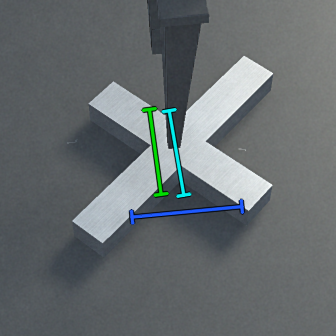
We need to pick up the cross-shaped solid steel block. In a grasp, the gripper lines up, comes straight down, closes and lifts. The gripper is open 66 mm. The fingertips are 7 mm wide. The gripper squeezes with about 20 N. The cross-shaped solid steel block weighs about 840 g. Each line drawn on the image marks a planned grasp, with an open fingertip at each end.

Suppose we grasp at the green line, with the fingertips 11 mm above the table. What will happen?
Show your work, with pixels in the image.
Open fingertips: [149, 109] and [161, 194]
Way in: a finger hits the cross-shaped solid steel block at [155, 189].
Answer: A finger hits the cross-shaped solid steel block on the way in.
